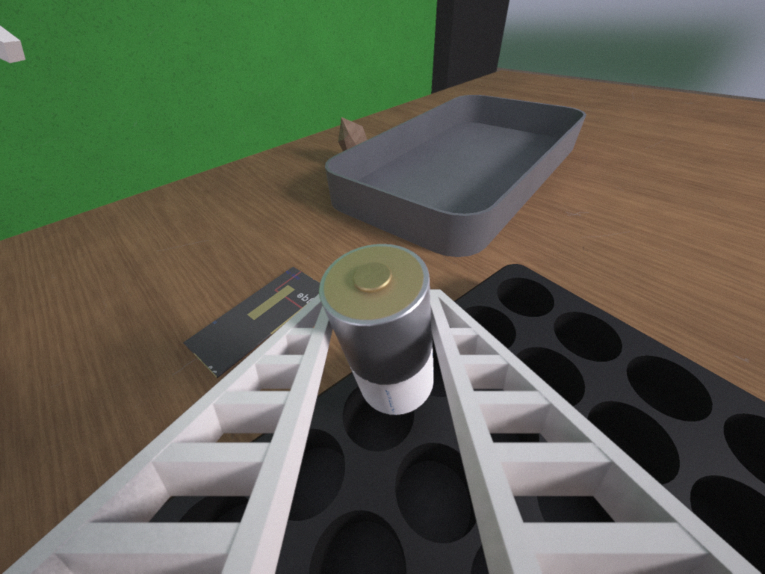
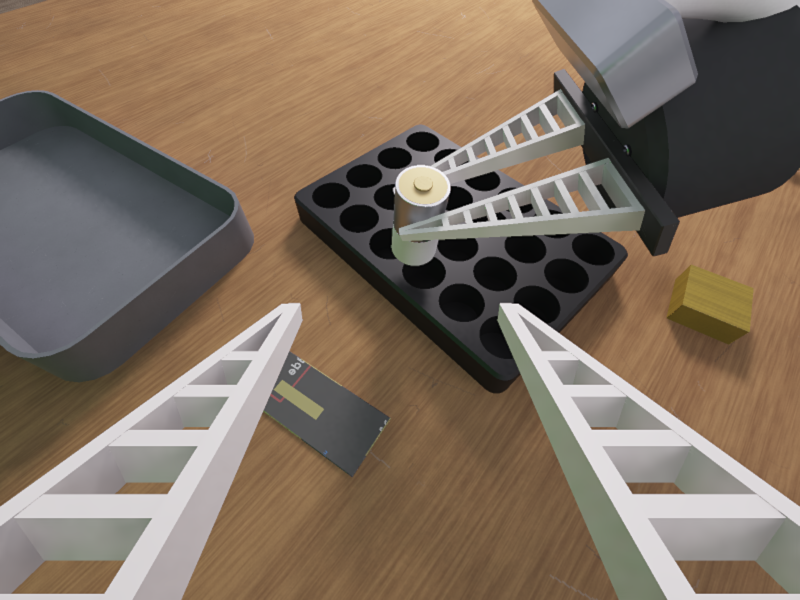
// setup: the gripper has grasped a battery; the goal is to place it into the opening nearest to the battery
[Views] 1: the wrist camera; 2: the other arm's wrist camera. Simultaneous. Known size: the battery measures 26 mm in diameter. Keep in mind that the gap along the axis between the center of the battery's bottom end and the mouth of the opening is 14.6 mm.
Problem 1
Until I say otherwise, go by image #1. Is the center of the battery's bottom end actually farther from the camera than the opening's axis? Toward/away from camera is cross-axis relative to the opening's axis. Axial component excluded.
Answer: Yes
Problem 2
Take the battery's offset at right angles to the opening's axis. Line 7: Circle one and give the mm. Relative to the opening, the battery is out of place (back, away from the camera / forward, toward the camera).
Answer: Back, away from the camera, 6 mm
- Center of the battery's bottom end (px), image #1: [396, 377]
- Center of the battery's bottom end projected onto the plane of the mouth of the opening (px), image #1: [396, 396]
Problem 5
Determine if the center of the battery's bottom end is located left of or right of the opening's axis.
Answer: Right
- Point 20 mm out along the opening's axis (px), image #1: [375, 386]
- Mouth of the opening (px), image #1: [378, 412]
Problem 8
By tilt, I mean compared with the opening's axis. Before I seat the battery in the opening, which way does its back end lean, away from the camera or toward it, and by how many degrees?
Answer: Toward the camera, by 1.7 degrees.
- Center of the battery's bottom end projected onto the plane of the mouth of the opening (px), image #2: [412, 262]
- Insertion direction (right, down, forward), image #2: [-0.01, 0.55, 0.84]
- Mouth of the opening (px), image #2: [424, 271]
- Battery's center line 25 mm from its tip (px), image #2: [417, 219]
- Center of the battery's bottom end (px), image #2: [413, 247]
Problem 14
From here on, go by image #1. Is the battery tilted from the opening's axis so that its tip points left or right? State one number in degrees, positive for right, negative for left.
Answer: +5.8
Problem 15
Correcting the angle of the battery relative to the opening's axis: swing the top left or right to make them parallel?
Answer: Right
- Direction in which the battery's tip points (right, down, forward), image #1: [0.14, 0.67, 0.72]
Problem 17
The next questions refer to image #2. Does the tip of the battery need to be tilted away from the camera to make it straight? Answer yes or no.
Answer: no
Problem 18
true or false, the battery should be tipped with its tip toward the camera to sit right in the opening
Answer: true
